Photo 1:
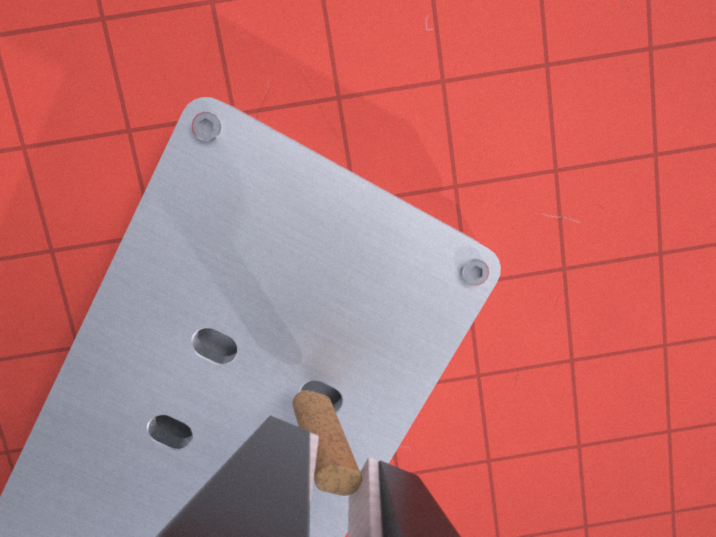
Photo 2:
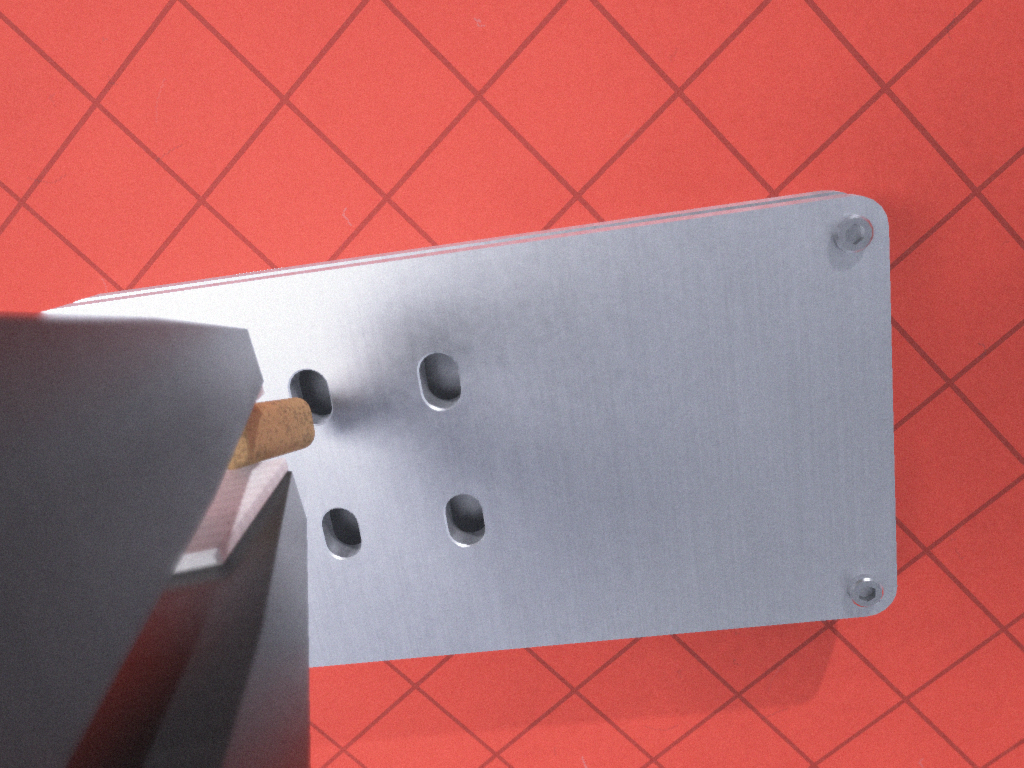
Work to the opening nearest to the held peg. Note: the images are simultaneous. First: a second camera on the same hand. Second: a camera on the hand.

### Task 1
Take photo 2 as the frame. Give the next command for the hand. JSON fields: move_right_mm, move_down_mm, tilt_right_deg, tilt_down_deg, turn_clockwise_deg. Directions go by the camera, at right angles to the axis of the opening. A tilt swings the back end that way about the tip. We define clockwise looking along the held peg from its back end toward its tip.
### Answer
{"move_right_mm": 0.4, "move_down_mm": -2.4, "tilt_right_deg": 2, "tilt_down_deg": 15, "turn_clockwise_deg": 4}

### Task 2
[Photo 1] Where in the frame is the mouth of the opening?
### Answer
[321, 398]

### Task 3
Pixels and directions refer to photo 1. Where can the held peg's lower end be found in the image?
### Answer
[311, 403]

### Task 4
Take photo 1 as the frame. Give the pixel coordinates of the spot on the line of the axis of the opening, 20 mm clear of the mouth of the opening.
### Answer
[317, 444]

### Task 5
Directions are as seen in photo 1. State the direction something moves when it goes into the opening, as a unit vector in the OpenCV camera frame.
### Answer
[-0.04, -0.20, 0.98]

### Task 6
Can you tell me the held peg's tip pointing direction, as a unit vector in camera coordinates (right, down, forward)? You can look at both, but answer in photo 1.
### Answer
[-0.26, -0.31, 0.91]

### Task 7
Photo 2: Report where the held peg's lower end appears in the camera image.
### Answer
[297, 423]

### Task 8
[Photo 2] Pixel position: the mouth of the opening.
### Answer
[310, 397]

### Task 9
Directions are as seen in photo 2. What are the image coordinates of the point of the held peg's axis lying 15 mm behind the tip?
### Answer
[259, 431]

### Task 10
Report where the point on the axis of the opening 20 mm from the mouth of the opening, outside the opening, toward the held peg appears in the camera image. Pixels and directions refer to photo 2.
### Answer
[267, 439]

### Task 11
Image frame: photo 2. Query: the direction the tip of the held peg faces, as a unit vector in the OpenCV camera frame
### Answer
[0.10, -0.03, 0.99]

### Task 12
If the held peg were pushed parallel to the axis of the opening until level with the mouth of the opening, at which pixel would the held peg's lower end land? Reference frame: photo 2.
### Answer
[309, 411]

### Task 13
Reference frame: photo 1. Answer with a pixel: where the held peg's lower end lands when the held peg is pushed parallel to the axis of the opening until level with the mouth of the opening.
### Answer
[313, 391]

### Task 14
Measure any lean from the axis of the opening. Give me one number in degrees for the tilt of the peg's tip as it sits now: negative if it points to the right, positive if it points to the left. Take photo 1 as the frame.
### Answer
+14°

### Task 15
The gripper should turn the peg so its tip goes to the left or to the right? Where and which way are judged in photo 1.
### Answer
So the tip goes to the right.
